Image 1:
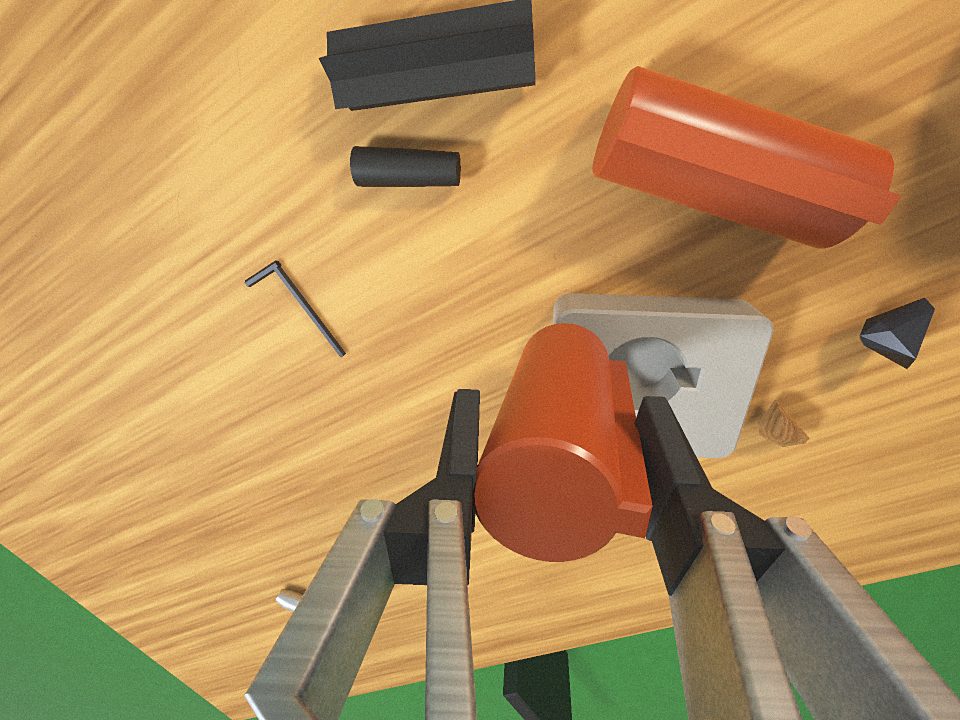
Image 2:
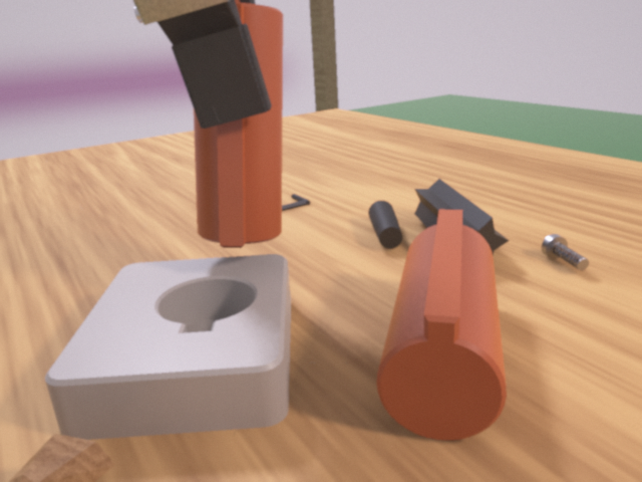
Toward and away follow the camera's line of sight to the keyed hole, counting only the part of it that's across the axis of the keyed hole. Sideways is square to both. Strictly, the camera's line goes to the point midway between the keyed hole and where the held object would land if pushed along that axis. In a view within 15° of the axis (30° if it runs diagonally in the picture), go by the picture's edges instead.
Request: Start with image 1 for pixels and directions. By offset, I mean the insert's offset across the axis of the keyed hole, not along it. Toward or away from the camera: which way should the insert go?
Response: Away from the camera

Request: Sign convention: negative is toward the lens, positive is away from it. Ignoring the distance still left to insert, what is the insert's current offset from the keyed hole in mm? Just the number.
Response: -21.5

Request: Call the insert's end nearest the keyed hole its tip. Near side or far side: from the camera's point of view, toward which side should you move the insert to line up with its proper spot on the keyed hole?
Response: Far side

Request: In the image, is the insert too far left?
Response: Yes

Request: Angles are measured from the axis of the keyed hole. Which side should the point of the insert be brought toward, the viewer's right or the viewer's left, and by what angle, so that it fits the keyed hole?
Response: The viewer's left, 4.7°

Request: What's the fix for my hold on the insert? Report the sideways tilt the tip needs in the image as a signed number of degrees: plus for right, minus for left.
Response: -4.7°

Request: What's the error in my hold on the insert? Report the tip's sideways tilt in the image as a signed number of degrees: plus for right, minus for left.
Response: 4.7°

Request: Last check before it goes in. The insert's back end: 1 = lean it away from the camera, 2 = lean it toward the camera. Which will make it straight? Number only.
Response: 1

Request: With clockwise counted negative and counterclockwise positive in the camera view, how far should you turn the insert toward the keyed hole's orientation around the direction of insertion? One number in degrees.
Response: +1.7°
